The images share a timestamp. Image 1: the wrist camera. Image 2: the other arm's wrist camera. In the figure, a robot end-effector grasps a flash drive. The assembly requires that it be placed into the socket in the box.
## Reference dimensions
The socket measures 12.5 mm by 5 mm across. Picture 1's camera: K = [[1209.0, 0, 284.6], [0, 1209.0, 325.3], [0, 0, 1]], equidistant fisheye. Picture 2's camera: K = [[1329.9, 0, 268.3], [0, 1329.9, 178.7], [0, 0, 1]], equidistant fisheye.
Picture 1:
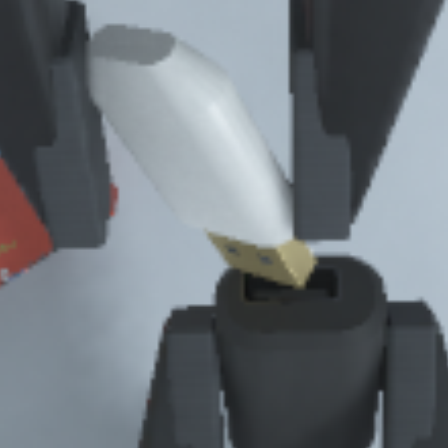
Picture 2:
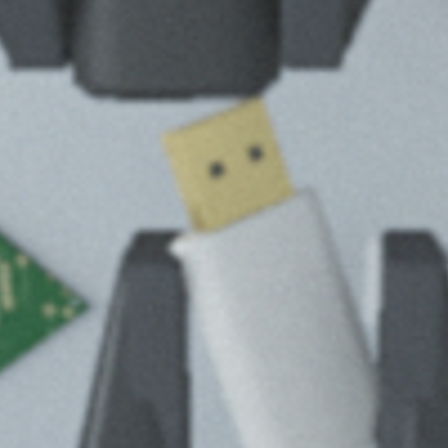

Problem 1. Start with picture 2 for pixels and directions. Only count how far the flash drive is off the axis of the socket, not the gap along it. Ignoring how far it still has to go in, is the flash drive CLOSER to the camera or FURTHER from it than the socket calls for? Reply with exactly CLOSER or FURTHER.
FURTHER
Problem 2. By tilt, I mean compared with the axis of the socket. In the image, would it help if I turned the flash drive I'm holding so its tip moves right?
Yes
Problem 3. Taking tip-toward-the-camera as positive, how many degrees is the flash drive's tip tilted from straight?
-5 degrees
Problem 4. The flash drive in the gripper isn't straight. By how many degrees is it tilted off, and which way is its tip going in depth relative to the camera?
5°, tip away from the camera
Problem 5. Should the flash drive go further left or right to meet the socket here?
left
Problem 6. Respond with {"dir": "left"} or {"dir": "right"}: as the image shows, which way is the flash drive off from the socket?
{"dir": "right"}
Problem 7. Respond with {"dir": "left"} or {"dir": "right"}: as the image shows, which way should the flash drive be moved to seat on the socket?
{"dir": "left"}
